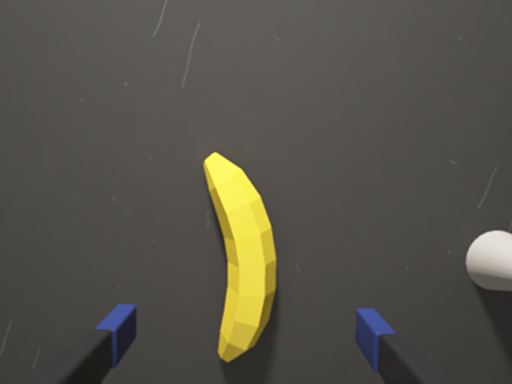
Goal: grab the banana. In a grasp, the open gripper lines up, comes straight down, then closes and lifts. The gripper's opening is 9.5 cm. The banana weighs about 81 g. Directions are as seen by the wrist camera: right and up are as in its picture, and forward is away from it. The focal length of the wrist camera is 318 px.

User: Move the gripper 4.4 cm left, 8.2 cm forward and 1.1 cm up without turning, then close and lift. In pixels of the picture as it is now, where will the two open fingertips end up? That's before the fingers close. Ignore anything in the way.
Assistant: [118, 257] and [255, 259]

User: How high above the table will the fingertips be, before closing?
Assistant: 1.8 cm

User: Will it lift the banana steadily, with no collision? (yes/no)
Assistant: no
